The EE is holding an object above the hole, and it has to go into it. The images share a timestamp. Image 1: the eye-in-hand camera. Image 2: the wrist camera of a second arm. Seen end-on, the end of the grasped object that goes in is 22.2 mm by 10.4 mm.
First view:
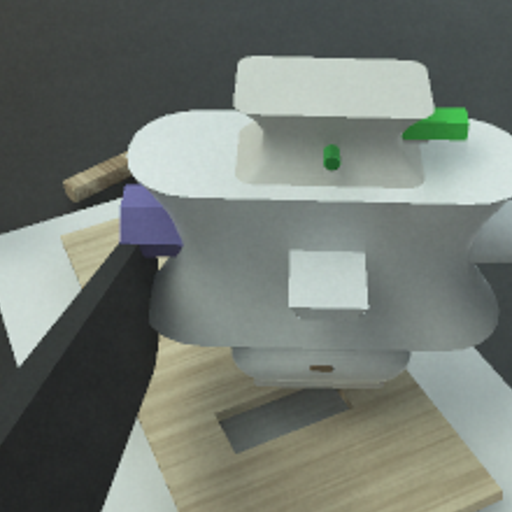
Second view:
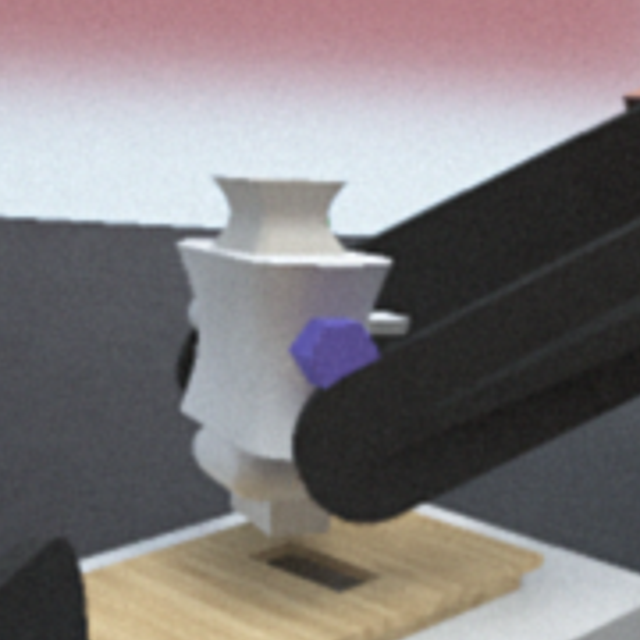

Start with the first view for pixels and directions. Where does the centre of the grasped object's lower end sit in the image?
(318, 366)
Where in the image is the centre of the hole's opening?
(283, 410)
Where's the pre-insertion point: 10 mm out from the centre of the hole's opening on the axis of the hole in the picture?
(278, 370)
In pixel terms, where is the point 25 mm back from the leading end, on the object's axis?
(324, 257)
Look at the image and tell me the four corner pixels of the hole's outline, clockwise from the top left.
(214, 413), (328, 370), (353, 407), (235, 454)
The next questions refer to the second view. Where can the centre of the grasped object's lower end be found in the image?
(279, 520)
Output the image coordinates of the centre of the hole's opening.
(314, 566)
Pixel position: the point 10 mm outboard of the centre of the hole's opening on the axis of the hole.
(314, 510)
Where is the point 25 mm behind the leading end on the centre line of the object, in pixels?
(278, 371)
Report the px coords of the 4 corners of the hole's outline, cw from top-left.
(245, 556), (291, 541), (384, 576), (339, 593)
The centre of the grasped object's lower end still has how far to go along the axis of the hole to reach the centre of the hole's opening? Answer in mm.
6.4 mm
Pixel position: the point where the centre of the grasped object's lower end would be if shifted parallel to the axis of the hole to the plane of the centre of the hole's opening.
(279, 555)
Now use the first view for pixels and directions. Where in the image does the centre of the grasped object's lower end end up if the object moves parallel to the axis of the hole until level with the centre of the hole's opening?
(320, 392)
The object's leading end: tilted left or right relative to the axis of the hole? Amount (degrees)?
6° left
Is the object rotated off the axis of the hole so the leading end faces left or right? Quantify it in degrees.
6° left
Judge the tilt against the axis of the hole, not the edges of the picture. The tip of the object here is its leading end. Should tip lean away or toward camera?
toward
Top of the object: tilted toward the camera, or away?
Toward
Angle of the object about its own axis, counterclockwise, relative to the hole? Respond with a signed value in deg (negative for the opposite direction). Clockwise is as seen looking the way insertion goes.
-25
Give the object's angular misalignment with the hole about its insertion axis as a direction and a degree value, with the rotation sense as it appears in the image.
clockwise 25 deg
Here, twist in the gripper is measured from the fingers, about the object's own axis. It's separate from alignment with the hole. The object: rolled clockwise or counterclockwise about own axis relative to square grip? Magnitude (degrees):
0°
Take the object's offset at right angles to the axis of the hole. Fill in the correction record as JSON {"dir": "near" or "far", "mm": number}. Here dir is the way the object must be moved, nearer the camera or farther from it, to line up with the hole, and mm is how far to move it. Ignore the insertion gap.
{"dir": "near", "mm": 3.3}
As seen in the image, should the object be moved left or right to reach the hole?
Left
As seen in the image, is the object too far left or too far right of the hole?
Too far right
